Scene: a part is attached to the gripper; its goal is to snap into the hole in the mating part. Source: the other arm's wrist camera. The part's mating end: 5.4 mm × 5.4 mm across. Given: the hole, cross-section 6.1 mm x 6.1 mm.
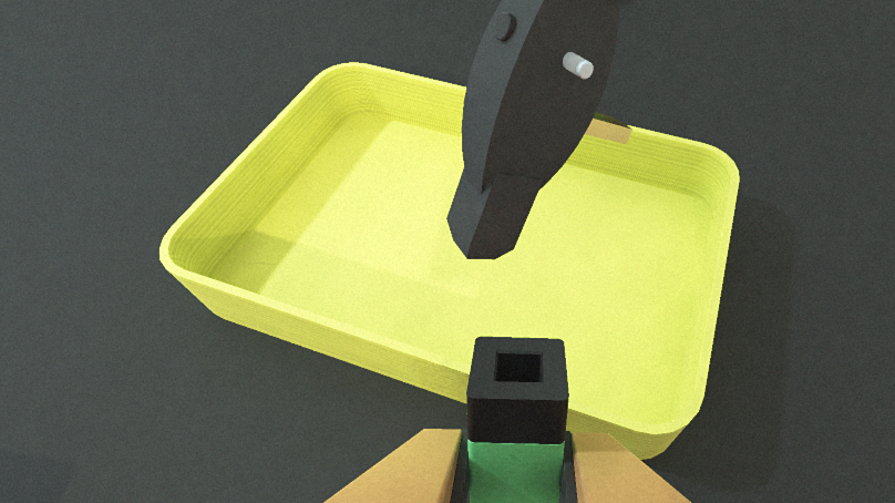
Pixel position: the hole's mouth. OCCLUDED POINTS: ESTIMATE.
(519, 365)

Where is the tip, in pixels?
(474, 249)

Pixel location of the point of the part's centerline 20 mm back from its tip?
(547, 57)

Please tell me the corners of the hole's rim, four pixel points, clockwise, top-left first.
(498, 351), (540, 352), (541, 381), (495, 379)

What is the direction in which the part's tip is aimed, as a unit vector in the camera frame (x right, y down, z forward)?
[-0.37, 0.81, 0.45]

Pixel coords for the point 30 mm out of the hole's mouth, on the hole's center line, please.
(526, 153)

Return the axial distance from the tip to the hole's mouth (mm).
22.0 mm

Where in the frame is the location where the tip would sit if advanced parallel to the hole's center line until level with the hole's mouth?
(476, 407)

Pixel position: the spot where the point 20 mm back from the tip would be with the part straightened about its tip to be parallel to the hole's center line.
(470, 39)

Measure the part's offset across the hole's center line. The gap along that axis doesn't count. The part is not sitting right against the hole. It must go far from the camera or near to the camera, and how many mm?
Far from the camera, by 8.1 mm.

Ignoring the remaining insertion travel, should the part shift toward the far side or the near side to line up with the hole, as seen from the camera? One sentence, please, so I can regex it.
It should shift toward the far side.

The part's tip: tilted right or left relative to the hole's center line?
left

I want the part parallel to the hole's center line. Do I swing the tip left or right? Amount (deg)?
right, 19°

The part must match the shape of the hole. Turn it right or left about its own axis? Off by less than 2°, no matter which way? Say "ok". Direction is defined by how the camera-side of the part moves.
left

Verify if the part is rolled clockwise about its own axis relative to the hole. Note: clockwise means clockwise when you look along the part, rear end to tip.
no

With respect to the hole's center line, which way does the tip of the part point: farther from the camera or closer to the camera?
farther

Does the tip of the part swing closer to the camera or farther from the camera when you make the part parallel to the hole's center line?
closer

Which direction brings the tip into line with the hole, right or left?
right

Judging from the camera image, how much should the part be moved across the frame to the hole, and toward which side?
5.5 mm toward the right
